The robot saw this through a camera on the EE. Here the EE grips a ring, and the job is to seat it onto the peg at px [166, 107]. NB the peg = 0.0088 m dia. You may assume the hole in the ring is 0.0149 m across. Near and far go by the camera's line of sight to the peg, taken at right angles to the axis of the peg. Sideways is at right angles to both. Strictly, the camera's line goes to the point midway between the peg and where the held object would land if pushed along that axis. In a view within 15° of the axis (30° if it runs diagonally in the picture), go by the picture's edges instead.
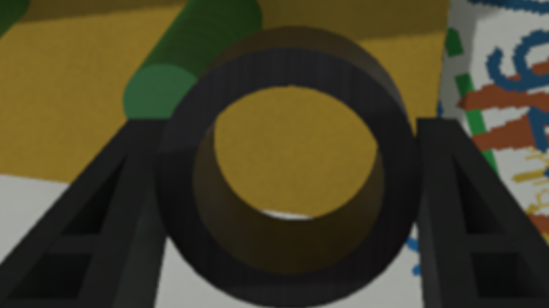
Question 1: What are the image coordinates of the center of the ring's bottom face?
(295, 139)
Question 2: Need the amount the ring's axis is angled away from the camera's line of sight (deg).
10.0
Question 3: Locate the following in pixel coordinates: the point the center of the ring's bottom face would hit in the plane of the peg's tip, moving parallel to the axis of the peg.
(306, 114)
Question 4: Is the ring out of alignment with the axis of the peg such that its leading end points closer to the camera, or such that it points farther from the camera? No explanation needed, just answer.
farther
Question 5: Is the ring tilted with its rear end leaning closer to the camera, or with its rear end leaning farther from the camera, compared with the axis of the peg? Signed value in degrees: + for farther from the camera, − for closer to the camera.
-17.1
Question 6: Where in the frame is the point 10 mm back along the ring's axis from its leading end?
(292, 160)
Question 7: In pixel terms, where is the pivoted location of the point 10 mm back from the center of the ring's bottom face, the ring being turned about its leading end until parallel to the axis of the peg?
(275, 188)
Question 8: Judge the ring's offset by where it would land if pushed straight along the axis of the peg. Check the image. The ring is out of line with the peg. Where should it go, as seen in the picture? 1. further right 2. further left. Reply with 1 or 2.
2
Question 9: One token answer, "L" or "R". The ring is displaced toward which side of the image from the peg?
R
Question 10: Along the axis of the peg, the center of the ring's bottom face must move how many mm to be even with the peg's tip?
5.8 mm
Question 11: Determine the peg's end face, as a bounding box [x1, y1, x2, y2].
[122, 64, 211, 148]
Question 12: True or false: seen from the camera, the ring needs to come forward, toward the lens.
False
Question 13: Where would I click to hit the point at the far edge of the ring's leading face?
(243, 237)
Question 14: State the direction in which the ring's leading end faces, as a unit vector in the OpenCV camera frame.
[0.00, -0.21, 0.98]
